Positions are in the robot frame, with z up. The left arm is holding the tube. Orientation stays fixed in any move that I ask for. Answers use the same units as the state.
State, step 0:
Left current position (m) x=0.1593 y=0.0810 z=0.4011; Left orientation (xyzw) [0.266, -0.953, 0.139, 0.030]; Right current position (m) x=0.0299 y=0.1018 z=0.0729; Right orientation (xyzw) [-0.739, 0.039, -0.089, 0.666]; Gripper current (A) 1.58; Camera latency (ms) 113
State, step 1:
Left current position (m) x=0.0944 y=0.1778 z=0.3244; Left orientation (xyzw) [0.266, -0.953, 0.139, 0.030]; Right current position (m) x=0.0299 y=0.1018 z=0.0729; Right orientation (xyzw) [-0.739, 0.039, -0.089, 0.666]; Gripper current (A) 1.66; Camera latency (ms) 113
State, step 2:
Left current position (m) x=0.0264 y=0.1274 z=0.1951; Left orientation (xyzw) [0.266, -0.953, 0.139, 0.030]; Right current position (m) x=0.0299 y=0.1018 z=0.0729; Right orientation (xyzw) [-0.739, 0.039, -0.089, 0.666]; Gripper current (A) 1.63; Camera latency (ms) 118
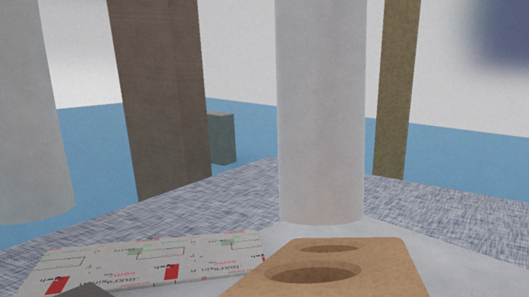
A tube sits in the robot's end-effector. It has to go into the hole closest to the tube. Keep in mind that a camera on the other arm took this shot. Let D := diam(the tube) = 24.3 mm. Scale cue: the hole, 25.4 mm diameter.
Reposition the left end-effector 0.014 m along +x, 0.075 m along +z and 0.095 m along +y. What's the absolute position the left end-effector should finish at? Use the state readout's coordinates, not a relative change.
x=0.0404 y=0.2224 z=0.2701
